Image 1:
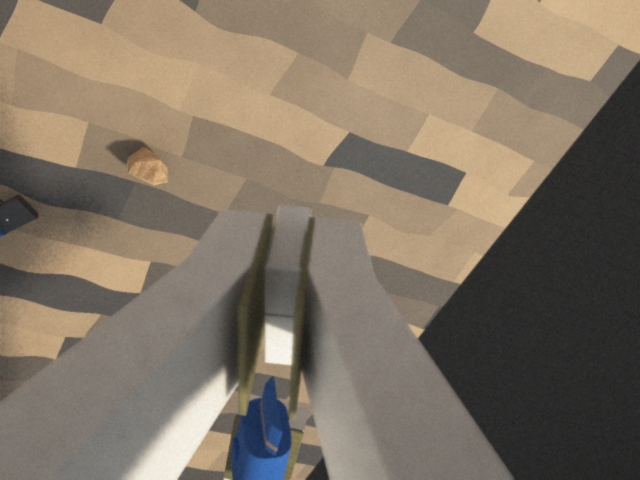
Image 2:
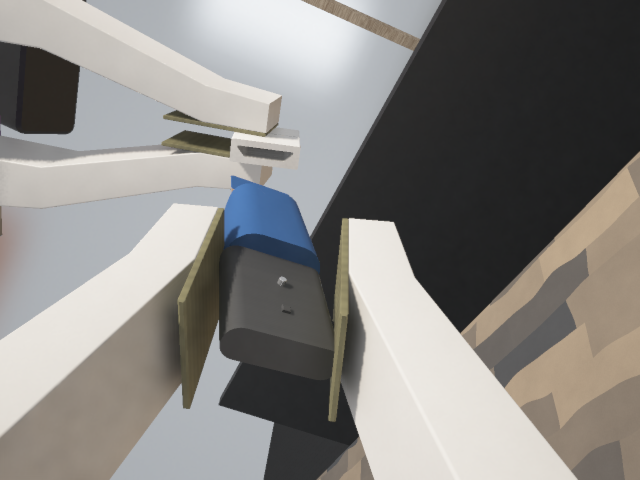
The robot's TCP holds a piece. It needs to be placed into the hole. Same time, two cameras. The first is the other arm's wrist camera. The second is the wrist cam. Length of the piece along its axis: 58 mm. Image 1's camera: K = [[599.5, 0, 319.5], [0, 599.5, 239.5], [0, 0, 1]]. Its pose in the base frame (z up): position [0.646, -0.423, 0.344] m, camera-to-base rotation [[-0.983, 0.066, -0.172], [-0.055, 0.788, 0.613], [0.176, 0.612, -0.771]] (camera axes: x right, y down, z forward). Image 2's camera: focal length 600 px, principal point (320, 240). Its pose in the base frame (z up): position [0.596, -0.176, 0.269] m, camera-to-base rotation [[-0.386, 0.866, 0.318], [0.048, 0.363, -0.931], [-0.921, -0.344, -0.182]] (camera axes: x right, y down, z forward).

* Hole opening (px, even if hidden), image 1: (286, 328)
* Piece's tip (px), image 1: (272, 403)
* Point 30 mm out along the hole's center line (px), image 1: (284, 419)
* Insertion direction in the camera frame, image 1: [0.05, -0.79, -0.61]
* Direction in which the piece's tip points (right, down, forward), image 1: [0.18, -0.69, -0.70]
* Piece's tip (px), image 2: (258, 189)
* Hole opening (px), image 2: (264, 154)
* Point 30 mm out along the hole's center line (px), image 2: (259, 185)
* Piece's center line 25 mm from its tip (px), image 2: (266, 243)
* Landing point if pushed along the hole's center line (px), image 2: (263, 163)
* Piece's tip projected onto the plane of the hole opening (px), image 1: (273, 328)
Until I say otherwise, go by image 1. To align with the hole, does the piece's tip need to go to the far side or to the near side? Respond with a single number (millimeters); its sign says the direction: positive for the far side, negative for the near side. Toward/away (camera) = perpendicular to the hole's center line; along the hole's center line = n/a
-0.1
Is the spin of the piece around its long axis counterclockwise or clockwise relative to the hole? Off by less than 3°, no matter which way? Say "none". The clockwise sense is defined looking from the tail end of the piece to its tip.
Clockwise
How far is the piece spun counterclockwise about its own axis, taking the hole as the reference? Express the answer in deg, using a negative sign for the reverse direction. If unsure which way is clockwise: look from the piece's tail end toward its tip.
-15.5
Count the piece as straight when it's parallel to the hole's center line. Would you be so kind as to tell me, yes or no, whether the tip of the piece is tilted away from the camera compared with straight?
No
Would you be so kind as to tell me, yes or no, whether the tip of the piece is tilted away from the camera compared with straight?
No
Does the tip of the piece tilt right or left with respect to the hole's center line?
Right
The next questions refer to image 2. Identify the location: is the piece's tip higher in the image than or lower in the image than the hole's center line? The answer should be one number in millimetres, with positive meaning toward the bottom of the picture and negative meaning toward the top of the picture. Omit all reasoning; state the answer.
2.6
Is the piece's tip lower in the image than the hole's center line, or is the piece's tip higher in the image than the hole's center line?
Lower
